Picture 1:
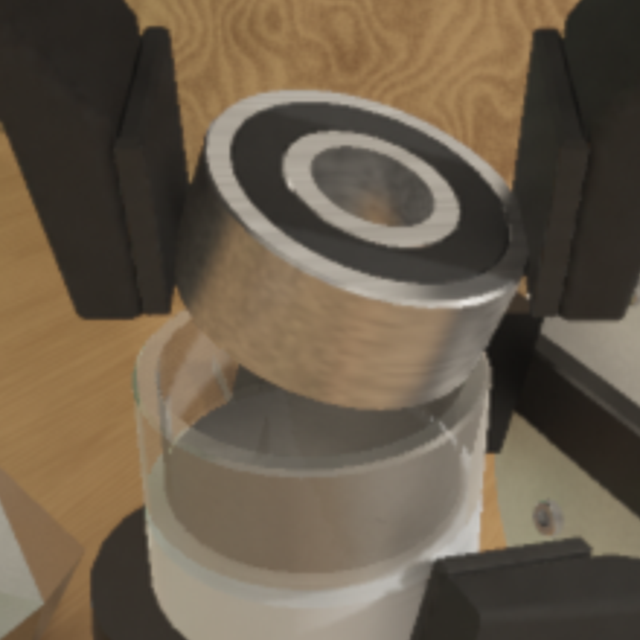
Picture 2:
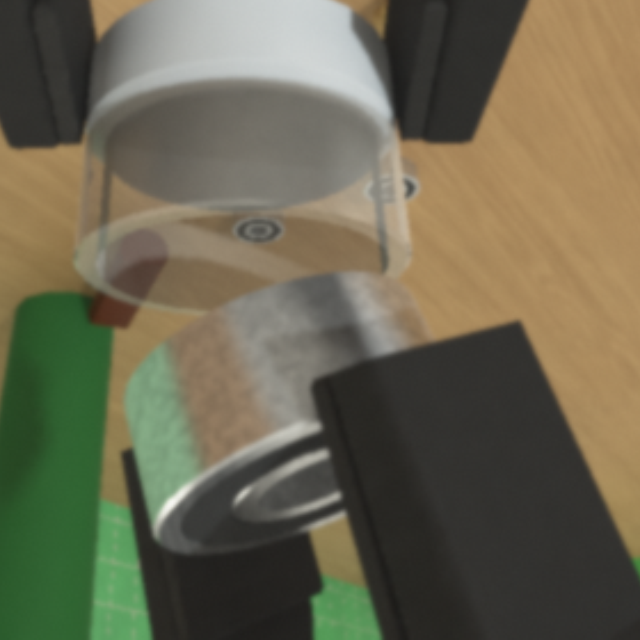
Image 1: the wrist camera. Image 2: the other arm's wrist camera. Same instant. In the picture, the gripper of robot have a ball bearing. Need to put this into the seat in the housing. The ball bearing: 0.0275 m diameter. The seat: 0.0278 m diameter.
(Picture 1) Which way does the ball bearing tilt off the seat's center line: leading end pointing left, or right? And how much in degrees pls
left, 18 degrees
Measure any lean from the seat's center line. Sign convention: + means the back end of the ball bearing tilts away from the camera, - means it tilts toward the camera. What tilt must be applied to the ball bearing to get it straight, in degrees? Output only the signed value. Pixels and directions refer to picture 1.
+11
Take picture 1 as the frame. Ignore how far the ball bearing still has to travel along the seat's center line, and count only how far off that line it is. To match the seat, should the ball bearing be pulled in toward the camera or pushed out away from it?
Pushed out
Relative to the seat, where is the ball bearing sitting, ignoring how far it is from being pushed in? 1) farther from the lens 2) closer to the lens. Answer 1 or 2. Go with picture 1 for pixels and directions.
2
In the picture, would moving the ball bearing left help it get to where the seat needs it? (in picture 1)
Yes
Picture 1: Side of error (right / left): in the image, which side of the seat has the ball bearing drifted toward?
Right
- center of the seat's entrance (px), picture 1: (311, 360)
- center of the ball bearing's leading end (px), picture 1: (331, 286)
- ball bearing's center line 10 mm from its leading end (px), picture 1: (369, 194)
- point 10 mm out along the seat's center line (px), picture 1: (310, 261)
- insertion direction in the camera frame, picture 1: [0.00, 0.90, 0.44]
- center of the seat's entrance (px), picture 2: (243, 270)
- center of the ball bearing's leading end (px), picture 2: (274, 361)
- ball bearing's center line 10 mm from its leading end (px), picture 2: (314, 470)
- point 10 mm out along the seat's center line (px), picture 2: (244, 378)
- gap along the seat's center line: 8.7 mm
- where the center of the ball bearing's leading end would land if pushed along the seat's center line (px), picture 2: (271, 267)
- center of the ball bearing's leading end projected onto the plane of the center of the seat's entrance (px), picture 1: (331, 373)
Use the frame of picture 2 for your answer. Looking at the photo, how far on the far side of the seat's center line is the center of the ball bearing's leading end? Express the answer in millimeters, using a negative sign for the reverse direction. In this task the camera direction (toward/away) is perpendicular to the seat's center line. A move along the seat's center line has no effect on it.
-0.6
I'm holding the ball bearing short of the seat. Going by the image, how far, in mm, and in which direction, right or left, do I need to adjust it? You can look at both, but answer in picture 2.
2.7 mm, left
